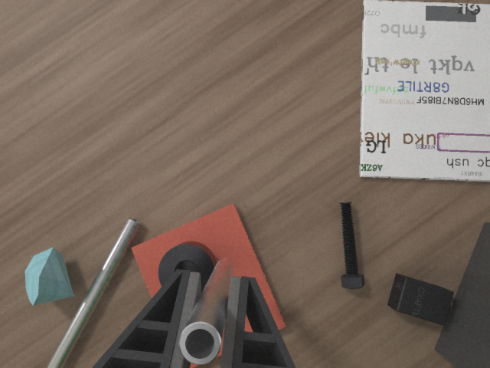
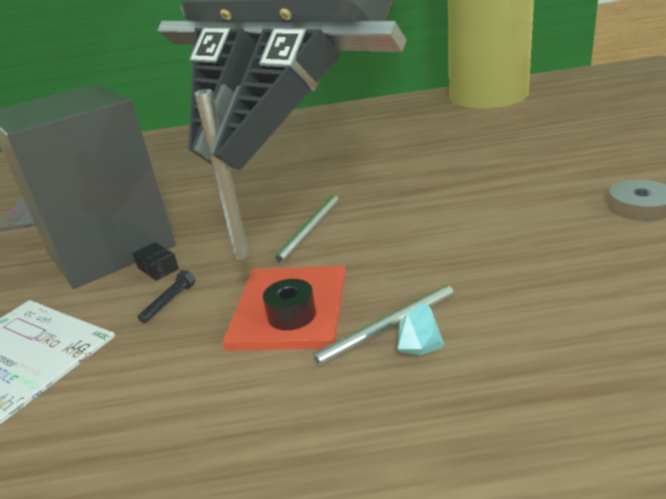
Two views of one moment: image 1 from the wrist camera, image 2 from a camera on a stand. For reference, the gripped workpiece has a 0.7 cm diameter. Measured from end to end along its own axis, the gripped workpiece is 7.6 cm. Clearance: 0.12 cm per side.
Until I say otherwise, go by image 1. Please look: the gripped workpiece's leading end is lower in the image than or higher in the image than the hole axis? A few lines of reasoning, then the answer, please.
Tip at (225, 267), hole at (186, 272)
Gap along the axis ≈ 20.5 mm
Pushed straight in, it lands at (228, 259)
Its miss has a component of 13.1 px up in the image
Scale that way ≈ 2.37 px/mm
Offset = 13.1 / 2.37 = 5.5 mm
=> higher
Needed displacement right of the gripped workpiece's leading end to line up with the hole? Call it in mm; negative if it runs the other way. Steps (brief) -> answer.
Tip at (225, 267), hole at (186, 272)
Gap along the axis ≈ 20.5 mm
Pushed straight in, it lands at (228, 259)
Its miss has a component of 41.8 px right
Scale that way ≈ 2.34 px/mm
Offset = 41.8 / 2.34 = 17.9 mm
=> -17.9
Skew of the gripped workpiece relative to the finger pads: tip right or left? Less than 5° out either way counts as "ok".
ok
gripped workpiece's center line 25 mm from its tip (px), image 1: (221, 280)
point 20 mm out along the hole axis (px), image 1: (177, 281)
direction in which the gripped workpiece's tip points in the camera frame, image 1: [0.00, 0.06, 1.00]
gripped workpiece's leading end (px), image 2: (241, 255)
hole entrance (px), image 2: (287, 292)
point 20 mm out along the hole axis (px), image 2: (280, 257)
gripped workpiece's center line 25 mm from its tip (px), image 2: (230, 207)
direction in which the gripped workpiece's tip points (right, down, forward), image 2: [0.12, 0.85, 0.51]
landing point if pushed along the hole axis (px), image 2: (250, 291)
